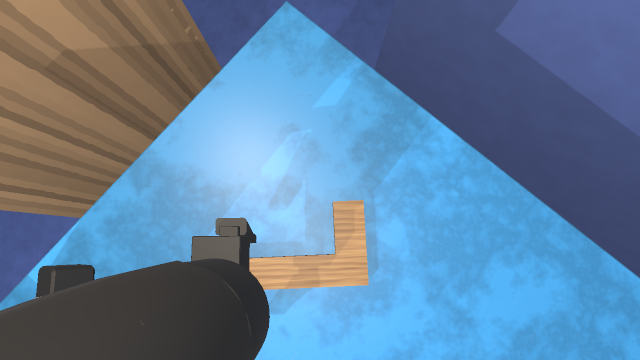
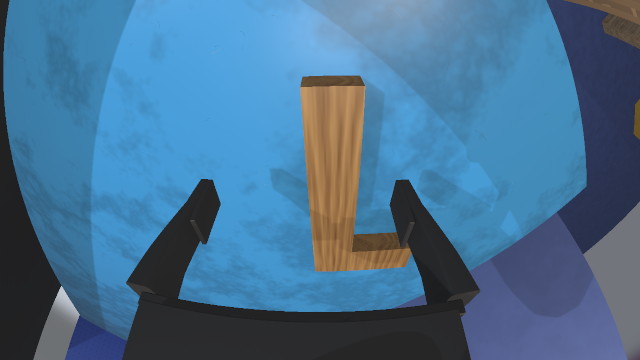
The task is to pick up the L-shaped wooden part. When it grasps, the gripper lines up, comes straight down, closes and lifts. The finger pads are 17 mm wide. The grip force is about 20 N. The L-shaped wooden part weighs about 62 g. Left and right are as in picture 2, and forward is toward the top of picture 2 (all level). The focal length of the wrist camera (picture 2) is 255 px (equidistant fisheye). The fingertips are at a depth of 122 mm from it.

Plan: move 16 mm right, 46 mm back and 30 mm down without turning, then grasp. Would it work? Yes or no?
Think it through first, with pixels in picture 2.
Open fingertips: (268, 211) and (392, 211)
Their height above the table: 6 mm
Way in: clear.
The fingers overlap it by 11 mm from their tips.
Width at the pads: 29 mm
Once gripped, the pads press on it head-on.
Weight: about 62 g
Center of mass: (346, 215), 8 mm horizontally from the middle of where it's gripped
The pads can hold that.
Answer: Yes

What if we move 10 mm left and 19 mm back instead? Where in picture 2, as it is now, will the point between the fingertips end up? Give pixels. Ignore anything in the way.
(286, 218)

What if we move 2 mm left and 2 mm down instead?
(298, 190)
